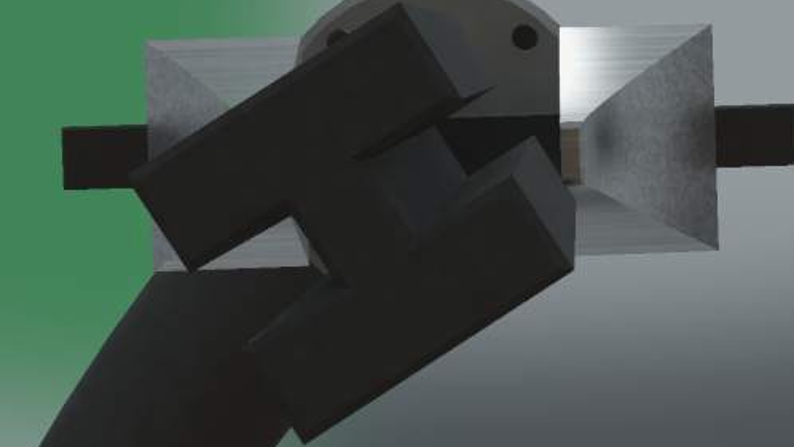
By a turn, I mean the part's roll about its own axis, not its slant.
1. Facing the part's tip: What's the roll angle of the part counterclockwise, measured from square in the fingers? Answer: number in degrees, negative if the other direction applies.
31
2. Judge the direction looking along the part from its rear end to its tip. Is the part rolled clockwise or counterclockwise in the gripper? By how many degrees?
31° clockwise
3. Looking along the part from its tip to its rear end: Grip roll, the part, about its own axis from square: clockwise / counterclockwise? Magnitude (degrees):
31° counterclockwise
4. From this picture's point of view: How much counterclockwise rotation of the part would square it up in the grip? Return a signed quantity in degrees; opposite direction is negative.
-31
